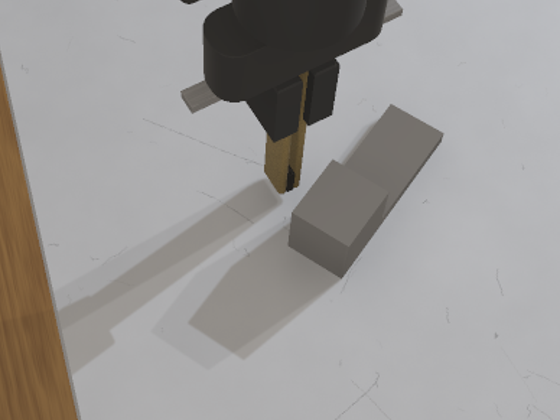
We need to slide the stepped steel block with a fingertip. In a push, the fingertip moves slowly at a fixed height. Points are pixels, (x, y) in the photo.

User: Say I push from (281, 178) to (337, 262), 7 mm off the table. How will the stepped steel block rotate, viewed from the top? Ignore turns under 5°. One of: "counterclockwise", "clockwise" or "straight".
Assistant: counterclockwise
